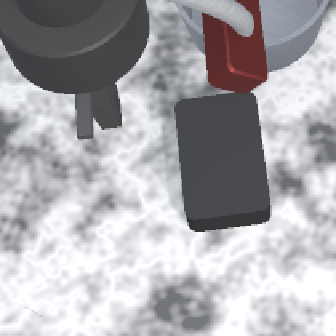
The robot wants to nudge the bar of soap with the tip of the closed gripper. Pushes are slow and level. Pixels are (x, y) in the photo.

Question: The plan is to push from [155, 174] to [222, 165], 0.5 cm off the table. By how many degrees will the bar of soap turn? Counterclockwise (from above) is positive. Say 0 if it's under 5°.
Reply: 0
